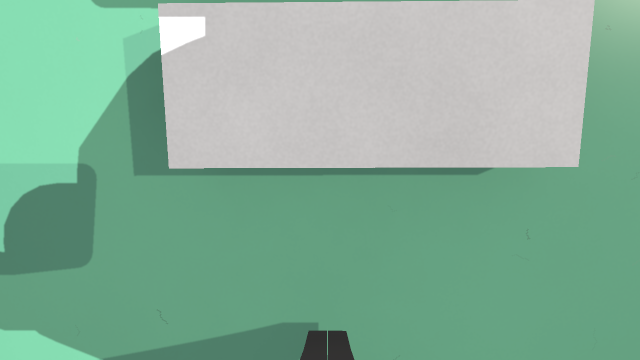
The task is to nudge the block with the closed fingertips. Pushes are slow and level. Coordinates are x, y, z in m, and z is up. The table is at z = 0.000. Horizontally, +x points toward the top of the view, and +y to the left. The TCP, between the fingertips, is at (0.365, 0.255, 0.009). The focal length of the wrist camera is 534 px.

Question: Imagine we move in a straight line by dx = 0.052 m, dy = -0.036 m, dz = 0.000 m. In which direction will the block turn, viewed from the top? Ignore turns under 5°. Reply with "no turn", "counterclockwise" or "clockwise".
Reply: counterclockwise
